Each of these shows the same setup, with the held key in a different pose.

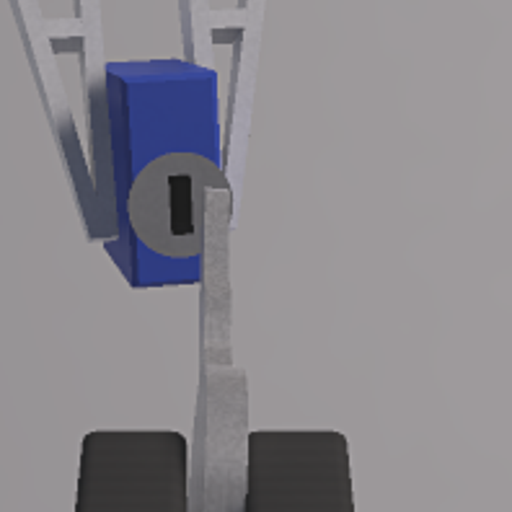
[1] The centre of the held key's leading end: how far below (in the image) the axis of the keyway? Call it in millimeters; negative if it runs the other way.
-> -4

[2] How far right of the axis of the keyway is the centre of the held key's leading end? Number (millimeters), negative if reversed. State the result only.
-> 0

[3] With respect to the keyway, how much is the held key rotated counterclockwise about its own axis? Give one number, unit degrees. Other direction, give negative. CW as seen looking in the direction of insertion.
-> -5
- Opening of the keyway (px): (180,205)
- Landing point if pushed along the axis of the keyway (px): (179,170)

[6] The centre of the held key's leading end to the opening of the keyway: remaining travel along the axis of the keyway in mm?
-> Hard to tell when looking along the axis: probably 18 to 40 mm. A look from the side would help.

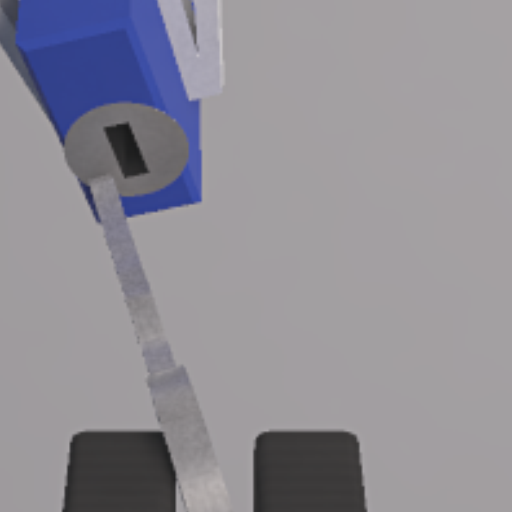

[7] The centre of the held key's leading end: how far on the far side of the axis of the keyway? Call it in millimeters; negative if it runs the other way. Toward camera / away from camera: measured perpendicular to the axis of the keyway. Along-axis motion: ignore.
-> 5

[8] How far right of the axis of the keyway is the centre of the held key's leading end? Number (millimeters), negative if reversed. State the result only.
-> -3

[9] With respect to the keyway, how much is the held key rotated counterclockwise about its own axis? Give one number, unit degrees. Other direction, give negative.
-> -6
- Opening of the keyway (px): (126,150)
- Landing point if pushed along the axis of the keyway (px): (101,180)
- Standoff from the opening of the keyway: 1 mm

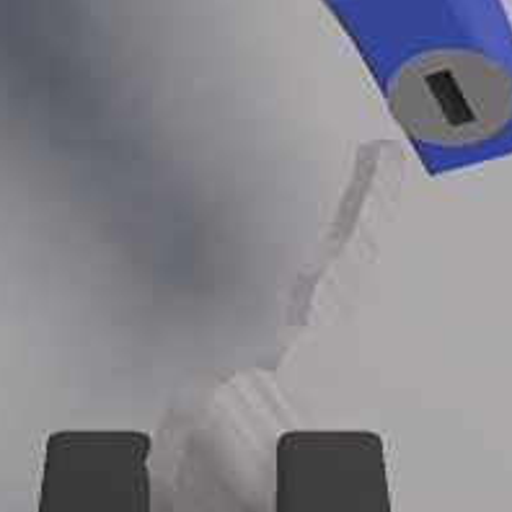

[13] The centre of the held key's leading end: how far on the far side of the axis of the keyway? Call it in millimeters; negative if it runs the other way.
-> 2

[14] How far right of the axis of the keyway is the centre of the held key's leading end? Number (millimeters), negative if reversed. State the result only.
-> -6

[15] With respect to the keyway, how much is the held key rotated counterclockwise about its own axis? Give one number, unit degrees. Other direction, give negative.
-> -3
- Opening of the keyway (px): (450,98)
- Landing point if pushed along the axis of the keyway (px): (393,109)
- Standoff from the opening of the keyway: 6 mm
